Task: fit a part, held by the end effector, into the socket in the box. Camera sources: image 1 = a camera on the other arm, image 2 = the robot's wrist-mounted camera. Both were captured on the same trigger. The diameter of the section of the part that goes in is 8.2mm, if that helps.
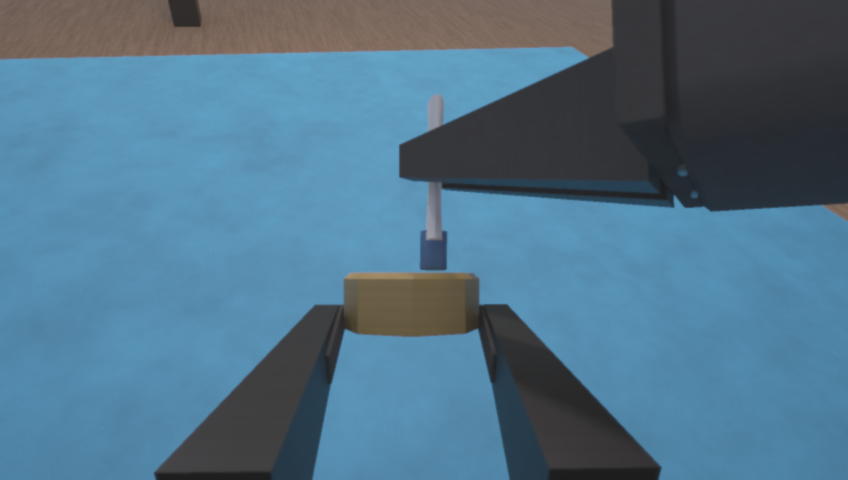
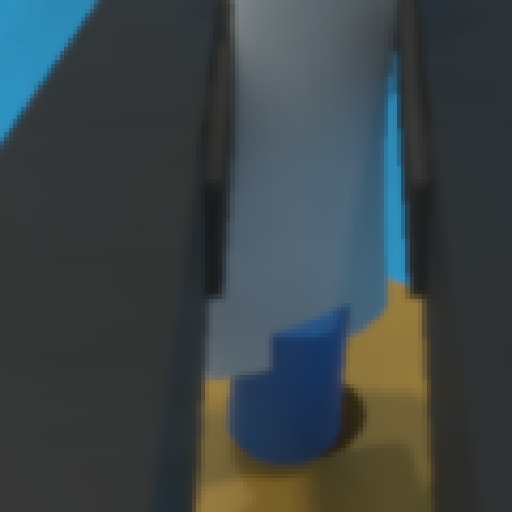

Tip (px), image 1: (433, 269)
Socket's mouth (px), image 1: (429, 272)
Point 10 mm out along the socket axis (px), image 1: (429, 240)
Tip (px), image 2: (282, 427)
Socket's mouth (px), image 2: (303, 414)
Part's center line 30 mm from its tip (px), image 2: (314, 75)
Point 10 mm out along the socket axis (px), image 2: (305, 306)
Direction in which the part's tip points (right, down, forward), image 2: [-0.09, 0.92, 0.39]
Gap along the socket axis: 1 mm
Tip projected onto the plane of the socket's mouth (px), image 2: (282, 437)
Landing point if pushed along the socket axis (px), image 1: (433, 272)
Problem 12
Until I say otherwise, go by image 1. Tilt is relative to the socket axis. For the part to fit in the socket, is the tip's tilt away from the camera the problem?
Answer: No
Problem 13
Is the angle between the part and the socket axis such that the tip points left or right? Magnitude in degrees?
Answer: Left, 1 deg
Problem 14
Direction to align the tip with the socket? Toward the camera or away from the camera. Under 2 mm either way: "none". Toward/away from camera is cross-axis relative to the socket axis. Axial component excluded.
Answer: Away
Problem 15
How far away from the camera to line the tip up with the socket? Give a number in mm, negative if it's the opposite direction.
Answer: 3
